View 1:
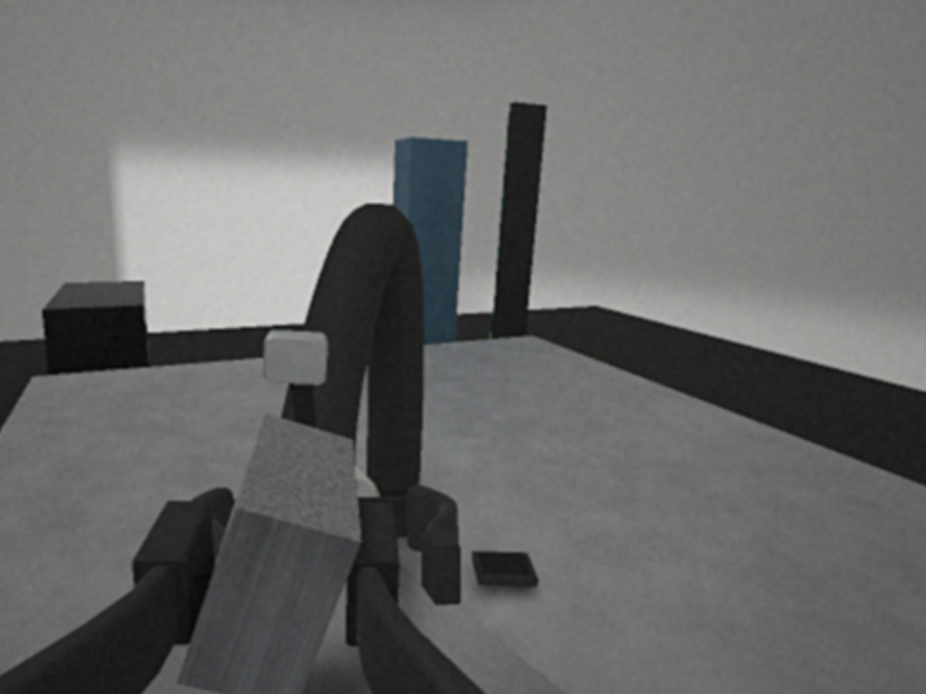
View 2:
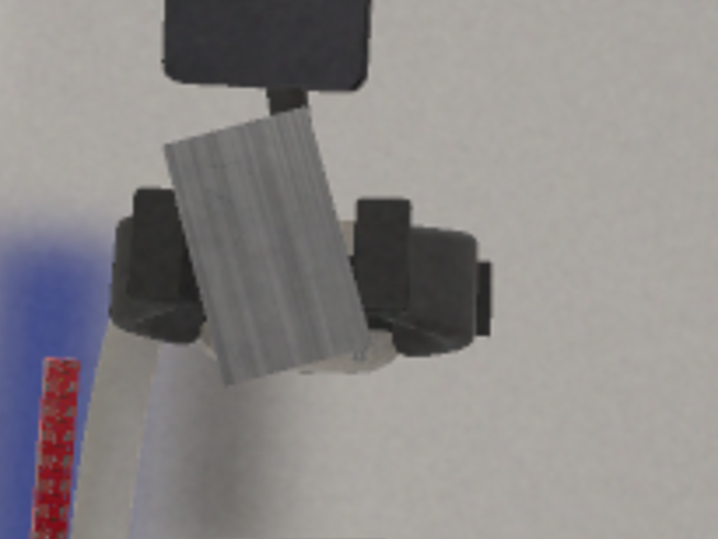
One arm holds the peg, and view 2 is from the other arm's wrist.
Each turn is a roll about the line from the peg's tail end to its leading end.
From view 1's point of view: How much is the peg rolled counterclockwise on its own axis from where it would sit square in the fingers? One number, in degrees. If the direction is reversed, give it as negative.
-18.0
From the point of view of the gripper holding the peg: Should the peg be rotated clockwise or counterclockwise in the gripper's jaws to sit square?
Counterclockwise
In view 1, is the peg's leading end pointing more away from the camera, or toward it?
Away
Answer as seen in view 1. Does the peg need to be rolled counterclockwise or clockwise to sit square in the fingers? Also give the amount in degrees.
Counterclockwise, 18.0°
